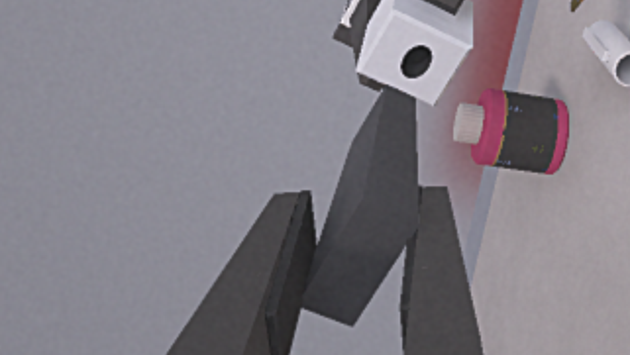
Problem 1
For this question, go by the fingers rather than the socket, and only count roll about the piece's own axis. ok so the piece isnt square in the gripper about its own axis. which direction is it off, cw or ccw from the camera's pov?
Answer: cw
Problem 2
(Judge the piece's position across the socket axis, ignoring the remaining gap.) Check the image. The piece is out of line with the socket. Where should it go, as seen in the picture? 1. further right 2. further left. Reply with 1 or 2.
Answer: 1
